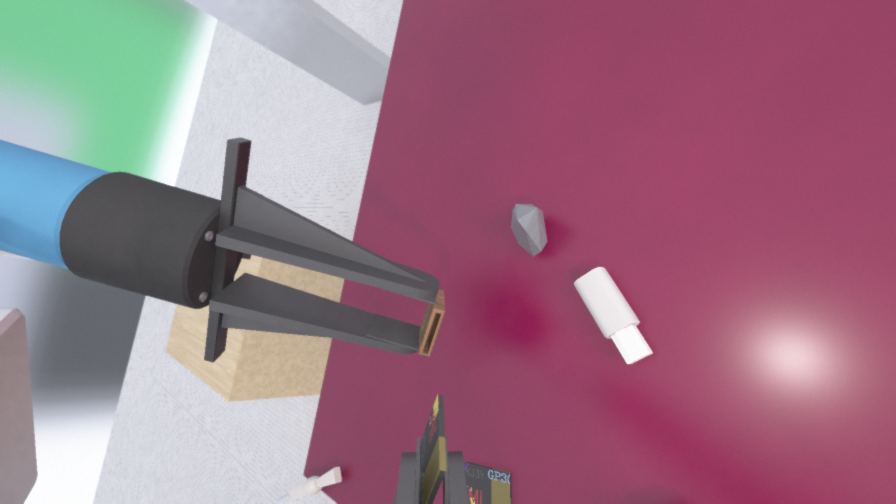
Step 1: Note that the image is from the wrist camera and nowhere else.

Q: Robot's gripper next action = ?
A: It's lined up and straight, so slide it straight in.
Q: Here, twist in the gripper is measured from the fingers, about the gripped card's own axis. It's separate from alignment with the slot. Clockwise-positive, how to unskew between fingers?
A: -16.1°
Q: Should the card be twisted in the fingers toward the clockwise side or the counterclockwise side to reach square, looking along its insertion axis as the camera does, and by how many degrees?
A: the counterclockwise side, 16.1 degrees
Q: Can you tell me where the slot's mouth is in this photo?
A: (431, 333)
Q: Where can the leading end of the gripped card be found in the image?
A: (431, 418)
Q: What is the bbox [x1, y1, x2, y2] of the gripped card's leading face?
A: [420, 393, 443, 442]
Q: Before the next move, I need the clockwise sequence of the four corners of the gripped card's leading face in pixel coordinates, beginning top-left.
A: (437, 393), (443, 394), (425, 442), (420, 441)
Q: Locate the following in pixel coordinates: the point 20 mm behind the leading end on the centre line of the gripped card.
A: (431, 464)
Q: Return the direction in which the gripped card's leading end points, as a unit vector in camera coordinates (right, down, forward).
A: [-0.04, -0.37, 0.93]
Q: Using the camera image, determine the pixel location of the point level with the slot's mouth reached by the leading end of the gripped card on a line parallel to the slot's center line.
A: (431, 333)
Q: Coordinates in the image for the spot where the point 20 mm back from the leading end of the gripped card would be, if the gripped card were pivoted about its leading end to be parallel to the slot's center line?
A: (431, 464)
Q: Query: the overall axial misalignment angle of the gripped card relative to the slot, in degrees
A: 0.2
